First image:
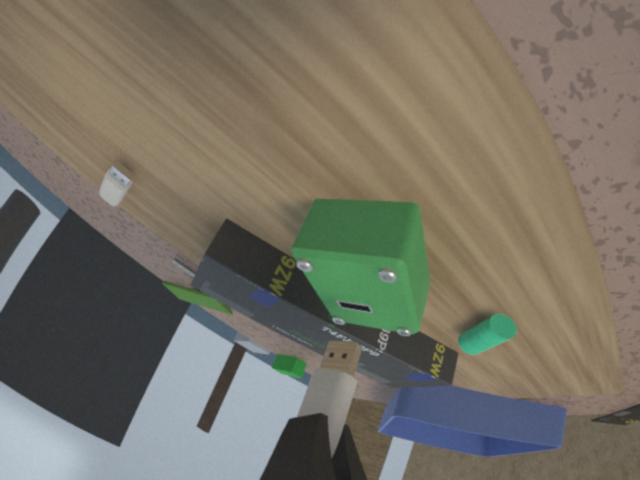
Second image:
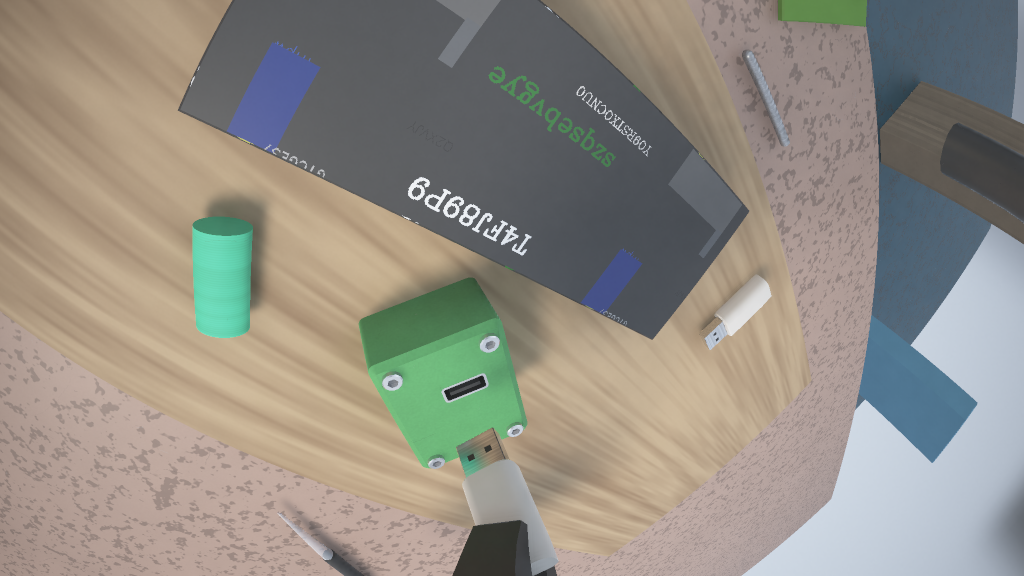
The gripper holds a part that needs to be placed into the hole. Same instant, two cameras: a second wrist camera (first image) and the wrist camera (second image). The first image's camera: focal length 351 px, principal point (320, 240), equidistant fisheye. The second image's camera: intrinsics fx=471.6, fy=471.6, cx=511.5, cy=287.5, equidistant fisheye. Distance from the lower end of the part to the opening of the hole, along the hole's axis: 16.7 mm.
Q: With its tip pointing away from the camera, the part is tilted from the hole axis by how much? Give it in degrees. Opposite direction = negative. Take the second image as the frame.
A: -2.8
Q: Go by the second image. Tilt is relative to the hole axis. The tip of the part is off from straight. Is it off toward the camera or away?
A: toward
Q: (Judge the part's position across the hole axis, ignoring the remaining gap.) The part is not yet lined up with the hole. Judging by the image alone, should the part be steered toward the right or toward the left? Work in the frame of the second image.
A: Toward the right
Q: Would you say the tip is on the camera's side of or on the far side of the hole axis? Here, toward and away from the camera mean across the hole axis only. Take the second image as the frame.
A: far side
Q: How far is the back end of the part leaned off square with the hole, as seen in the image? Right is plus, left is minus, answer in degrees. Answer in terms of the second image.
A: -3.0°
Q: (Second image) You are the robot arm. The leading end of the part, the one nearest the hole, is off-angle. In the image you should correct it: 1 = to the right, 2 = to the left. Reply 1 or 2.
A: 2
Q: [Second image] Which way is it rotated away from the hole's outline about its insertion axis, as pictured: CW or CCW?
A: CCW
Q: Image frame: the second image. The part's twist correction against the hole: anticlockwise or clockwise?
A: The twist correction is clockwise.
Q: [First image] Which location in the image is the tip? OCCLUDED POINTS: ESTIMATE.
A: (345, 343)
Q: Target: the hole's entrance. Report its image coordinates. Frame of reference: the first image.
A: (354, 306)
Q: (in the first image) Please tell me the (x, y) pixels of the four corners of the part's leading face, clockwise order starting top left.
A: (328, 340), (357, 341), (362, 347), (334, 345)
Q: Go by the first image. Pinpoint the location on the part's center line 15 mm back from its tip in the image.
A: (333, 382)
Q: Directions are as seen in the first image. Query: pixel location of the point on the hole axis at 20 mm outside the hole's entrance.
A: (338, 354)
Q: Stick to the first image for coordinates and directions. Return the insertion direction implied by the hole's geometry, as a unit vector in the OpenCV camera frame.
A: [0.34, -0.78, 0.52]
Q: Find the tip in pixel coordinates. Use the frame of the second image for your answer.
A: (477, 440)
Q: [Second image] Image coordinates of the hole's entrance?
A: (465, 388)
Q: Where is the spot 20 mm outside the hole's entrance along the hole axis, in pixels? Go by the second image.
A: (487, 437)
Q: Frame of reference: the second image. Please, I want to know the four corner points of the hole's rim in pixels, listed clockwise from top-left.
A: (443, 390), (483, 374), (486, 385), (448, 401)
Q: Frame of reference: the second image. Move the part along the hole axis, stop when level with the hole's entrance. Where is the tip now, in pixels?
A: (459, 399)
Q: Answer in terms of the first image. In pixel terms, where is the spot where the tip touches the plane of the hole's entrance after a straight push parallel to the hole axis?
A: (359, 303)
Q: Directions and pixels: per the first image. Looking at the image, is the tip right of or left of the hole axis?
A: right
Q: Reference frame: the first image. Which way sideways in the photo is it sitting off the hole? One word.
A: right
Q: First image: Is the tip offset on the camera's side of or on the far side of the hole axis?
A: camera's side
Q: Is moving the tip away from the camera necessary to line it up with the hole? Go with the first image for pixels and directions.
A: yes
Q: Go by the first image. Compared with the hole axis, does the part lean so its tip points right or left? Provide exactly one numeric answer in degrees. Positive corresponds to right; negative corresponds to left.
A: -1.7
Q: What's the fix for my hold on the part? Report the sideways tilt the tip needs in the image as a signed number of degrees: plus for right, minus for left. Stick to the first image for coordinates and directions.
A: 1.7°
